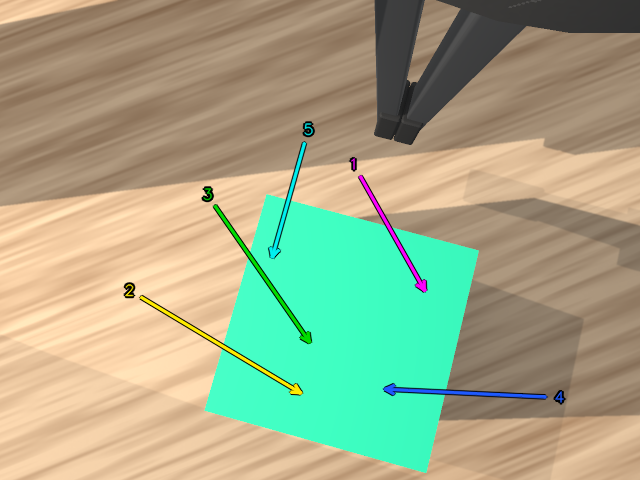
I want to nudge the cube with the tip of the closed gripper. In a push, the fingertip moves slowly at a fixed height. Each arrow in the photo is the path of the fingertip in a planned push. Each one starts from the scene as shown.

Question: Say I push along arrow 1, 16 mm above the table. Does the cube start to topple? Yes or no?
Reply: No

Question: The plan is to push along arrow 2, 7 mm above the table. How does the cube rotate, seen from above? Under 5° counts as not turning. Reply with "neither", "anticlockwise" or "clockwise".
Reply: anticlockwise

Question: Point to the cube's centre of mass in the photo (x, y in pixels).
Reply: [340, 324]

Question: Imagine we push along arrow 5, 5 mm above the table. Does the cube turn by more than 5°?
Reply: Yes
